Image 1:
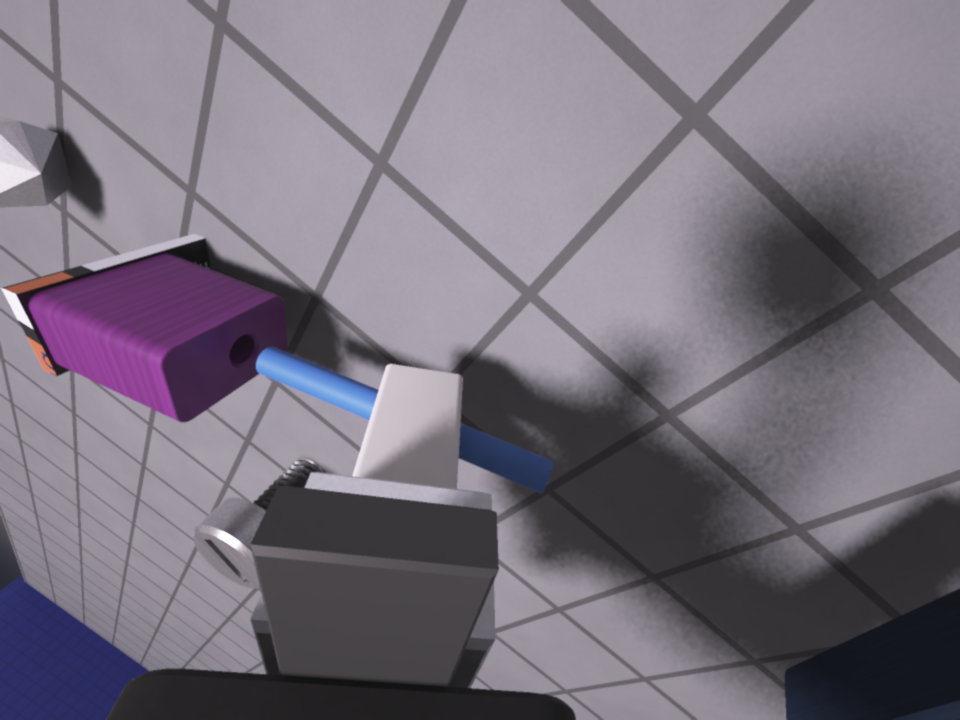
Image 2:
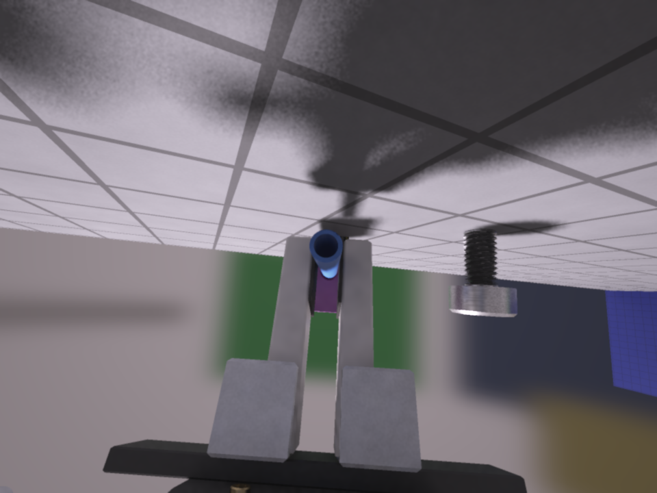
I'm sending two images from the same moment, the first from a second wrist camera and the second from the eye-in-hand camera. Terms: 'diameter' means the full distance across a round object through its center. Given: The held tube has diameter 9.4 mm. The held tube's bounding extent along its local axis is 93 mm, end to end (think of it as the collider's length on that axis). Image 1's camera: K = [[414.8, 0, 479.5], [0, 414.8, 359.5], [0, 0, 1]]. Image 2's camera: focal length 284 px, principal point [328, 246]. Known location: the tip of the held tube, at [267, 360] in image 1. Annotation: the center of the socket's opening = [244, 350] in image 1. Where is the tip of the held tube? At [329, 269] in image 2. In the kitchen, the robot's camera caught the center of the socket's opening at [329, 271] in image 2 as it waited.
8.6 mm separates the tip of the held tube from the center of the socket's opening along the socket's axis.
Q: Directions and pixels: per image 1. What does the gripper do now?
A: It's lined up and straight, so slide it straight in.
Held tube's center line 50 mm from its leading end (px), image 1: [408, 419]
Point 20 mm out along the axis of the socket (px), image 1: [297, 373]
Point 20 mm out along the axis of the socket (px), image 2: [329, 268]
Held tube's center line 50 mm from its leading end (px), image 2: [328, 261]
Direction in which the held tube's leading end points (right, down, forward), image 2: [0.01, 0.15, 0.99]
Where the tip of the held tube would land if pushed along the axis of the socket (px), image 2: [329, 270]
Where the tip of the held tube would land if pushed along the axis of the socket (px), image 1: [245, 351]
